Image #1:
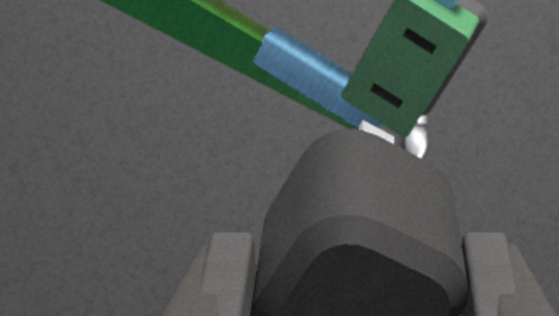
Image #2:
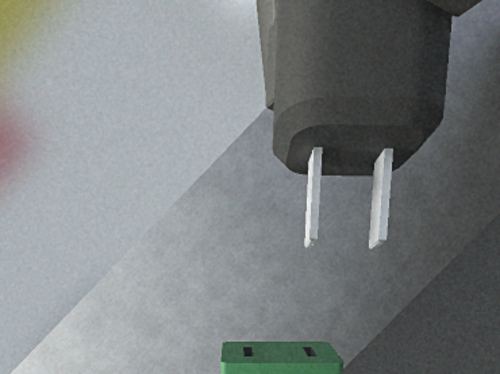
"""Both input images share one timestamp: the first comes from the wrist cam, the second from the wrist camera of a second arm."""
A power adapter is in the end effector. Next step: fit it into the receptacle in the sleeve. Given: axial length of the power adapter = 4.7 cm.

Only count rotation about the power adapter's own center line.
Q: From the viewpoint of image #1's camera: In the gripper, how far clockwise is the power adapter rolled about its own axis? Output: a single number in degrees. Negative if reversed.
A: 30
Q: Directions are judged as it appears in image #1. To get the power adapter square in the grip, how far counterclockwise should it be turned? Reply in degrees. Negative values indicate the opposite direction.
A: 30
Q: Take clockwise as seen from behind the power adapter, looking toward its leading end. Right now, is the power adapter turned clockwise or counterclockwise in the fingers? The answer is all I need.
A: clockwise
